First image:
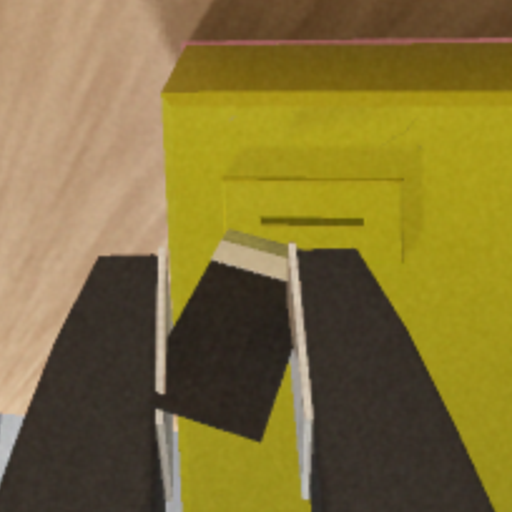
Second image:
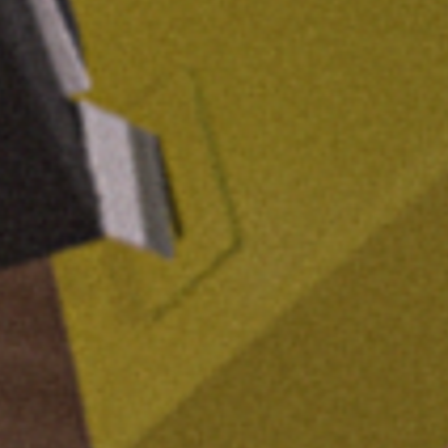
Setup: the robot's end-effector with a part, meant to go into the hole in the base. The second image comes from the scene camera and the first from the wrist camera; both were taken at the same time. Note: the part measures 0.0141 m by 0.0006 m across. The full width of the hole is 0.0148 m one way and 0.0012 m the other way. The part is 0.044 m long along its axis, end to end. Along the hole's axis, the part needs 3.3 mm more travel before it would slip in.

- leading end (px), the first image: [275, 243]
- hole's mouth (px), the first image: [312, 222]
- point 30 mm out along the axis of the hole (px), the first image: [307, 327]
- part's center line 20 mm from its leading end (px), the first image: [245, 310]
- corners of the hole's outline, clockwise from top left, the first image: [261, 217], [363, 219], [364, 227], [261, 225]
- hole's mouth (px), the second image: [164, 186]
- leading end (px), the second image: [162, 197]
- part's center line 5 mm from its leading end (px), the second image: [126, 181]
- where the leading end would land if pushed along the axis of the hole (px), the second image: [187, 211]
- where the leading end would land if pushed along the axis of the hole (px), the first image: [276, 233]
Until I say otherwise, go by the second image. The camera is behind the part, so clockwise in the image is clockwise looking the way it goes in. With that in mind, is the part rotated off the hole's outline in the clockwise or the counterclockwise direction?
It's rotated off in the clockwise direction.
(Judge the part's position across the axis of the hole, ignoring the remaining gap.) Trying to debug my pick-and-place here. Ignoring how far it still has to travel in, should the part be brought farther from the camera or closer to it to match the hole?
Farther
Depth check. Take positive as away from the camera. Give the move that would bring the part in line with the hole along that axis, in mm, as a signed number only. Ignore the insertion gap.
+5.4
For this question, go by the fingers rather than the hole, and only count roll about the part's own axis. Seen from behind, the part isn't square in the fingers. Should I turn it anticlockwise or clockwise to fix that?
anticlockwise
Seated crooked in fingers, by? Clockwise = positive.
+12°
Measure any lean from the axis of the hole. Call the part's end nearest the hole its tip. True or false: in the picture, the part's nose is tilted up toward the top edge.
True
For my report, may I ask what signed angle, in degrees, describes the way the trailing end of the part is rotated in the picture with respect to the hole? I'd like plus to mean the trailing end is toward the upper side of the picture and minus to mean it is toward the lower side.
-4°
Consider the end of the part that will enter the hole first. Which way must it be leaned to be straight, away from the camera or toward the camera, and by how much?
Toward the camera, 7°
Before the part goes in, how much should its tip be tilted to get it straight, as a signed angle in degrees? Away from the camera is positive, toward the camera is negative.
-7°
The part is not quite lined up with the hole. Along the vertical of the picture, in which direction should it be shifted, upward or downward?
Upward
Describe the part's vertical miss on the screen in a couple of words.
Too far down
